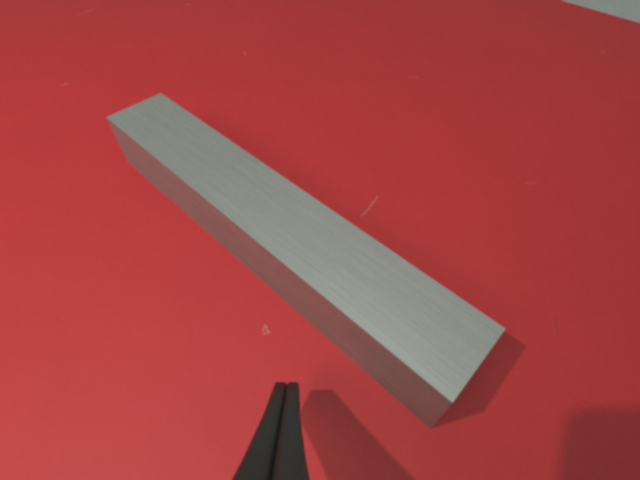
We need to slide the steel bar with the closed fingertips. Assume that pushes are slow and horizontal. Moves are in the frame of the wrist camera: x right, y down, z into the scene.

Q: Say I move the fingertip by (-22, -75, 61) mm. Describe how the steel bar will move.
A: It slides along with almost no turn.
